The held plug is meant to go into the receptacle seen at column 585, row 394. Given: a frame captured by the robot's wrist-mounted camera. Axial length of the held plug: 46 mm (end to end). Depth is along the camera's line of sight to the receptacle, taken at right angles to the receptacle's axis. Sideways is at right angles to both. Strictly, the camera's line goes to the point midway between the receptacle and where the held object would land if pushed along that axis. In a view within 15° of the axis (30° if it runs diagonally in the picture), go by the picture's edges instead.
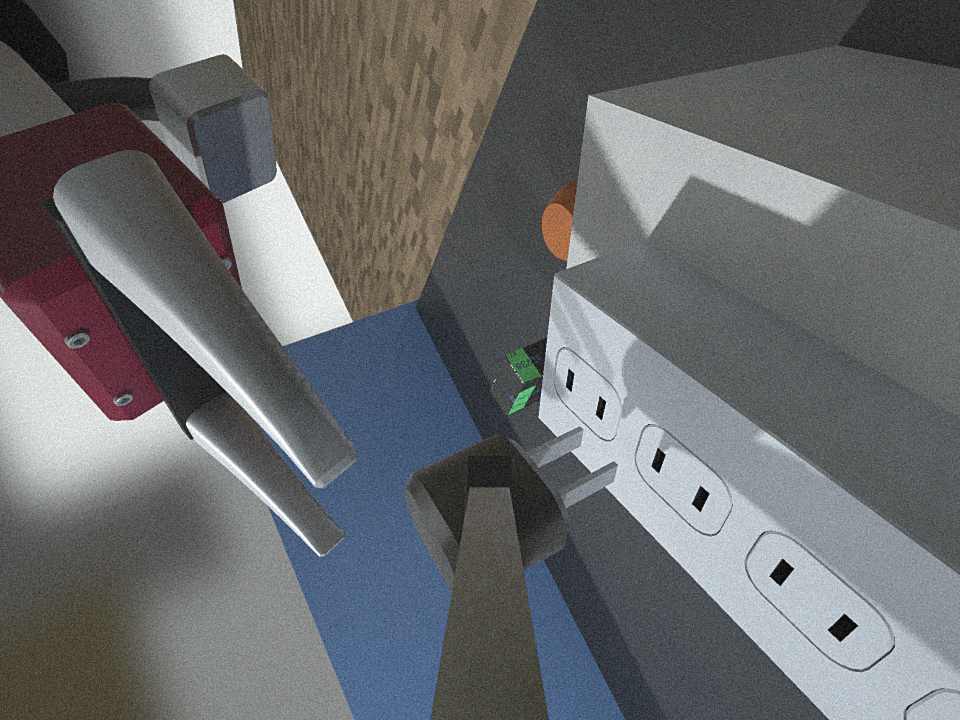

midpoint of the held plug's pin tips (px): (597, 452)
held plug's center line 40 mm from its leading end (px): (454, 527)
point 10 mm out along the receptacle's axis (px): (556, 408)
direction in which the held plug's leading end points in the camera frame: [0.86, -0.34, 0.37]
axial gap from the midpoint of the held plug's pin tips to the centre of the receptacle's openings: 10.4 mm
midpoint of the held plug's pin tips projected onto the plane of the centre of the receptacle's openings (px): (628, 435)
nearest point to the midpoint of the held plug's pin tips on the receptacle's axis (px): (554, 408)

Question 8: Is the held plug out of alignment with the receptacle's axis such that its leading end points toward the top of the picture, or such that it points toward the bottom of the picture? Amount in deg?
down, 1.5°

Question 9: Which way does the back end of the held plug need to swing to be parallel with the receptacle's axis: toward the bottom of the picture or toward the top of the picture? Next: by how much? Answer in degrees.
down, 1.5°

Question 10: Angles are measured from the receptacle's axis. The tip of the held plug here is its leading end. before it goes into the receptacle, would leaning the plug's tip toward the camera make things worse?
yes

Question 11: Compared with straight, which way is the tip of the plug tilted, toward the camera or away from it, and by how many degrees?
Toward the camera, 1.6°

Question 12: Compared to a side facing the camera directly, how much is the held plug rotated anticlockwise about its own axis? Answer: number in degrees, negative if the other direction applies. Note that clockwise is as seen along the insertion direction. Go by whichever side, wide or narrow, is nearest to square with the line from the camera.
29.4

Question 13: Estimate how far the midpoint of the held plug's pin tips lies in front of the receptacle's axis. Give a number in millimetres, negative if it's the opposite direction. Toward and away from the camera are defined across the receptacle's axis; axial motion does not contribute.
8.4

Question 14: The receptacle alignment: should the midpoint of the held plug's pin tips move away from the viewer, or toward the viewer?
away
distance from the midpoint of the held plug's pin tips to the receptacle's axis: 16.9 mm
